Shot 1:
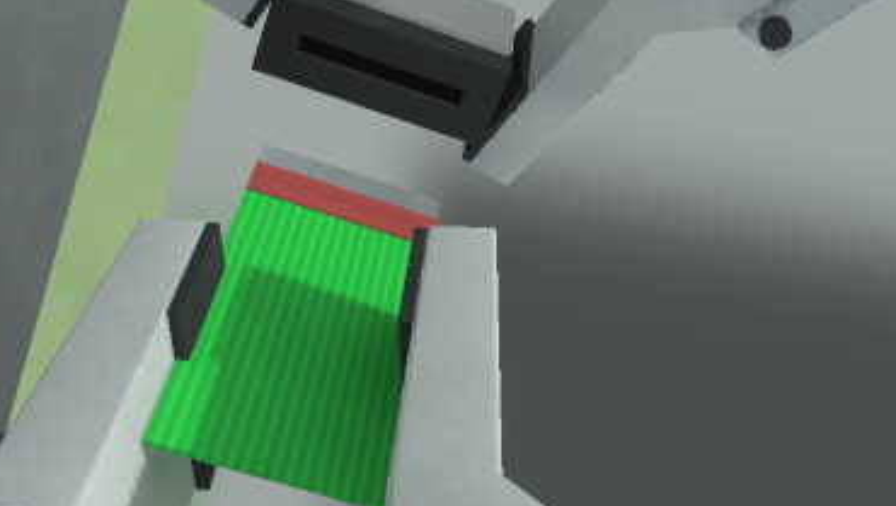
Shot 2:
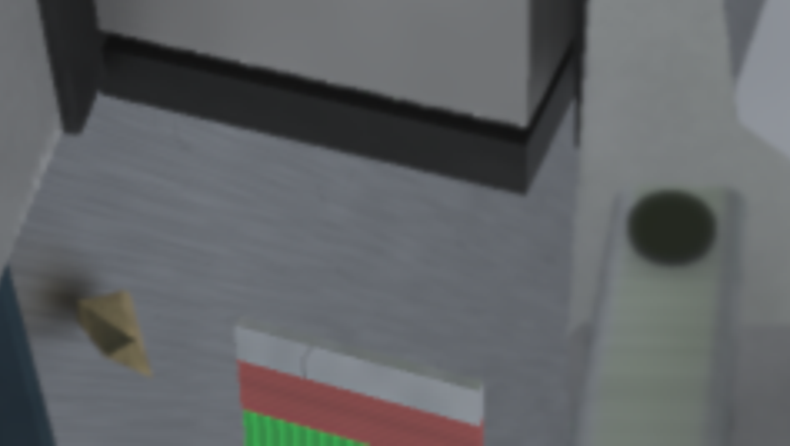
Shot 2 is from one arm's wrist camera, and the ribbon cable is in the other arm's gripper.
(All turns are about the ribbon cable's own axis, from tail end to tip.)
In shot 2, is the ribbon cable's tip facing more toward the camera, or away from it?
Toward
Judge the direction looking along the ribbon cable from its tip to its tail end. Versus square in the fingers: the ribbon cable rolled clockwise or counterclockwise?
Counterclockwise
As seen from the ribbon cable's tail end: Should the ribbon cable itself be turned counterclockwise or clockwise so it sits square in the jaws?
Counterclockwise
